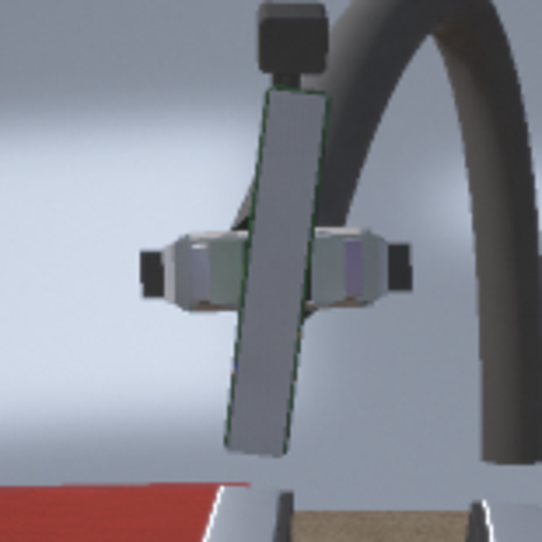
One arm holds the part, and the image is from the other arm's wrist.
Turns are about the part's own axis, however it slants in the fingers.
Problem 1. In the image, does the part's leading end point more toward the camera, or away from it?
Toward

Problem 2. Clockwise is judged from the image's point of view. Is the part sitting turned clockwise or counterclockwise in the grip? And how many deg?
Clockwise, 8 deg

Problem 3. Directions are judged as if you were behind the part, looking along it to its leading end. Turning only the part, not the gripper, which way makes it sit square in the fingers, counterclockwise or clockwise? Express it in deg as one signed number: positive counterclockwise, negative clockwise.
-8

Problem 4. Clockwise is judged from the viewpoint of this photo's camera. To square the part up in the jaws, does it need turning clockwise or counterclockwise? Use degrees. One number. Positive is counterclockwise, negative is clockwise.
8

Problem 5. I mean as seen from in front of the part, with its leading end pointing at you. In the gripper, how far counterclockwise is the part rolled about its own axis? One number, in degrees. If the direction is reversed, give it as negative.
-8
